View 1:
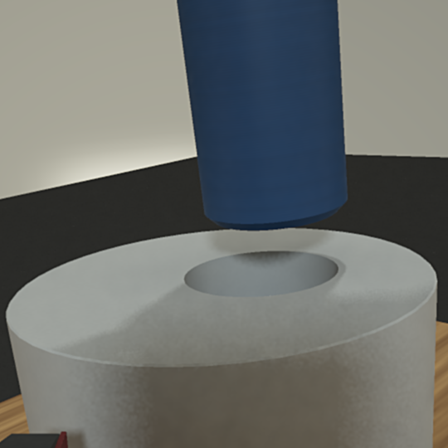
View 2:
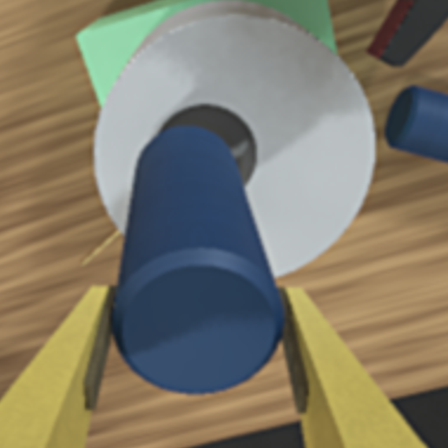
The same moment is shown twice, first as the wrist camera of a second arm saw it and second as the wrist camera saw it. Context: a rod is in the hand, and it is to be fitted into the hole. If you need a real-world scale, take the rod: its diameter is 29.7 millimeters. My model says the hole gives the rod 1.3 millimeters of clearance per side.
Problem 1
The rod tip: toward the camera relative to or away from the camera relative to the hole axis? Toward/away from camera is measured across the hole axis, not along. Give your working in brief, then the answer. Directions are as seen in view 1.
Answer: View 1: tip at (275, 213), hole at (260, 271)
View 2: tip at (185, 174), hole at (204, 156)
Let g be the gap along the axis, d the offset away from view 1's camera, and s the offset to the right in view 1
s ≈ 4.0 mm
In view 1 it looks 12.0 mm out along the axis: 0.96 g + 0.29 d = 12.0
In view 2 it looks 5.0 mm out along the axis: 0.31 g + 0.81 d - 0.5 s = 5.0
Solving: g = 11.2 mm, d = 4.4 mm
So: Away
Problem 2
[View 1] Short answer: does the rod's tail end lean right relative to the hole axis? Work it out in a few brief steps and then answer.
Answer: Tip at (275, 213)
30 mm back along its center line: (262, 61)
If it were straight, that would be at (267, 60)
The difference has a component of 5.5 px left
At about 5.21 px/mm, that's 5.5 / 5.21 = 1.1 mm
Its tail end leans asin(1.1 / 30) = 2° that way, so its tip points right
So: No
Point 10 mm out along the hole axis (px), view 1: (257, 224)
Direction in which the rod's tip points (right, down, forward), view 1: [0.13, 0.92, 0.38]
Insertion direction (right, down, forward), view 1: [0.09, 0.93, 0.35]
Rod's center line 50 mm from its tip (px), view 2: (192, 249)
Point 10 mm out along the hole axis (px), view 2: (205, 167)
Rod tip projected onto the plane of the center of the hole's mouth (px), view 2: (186, 161)
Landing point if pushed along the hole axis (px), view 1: (278, 264)
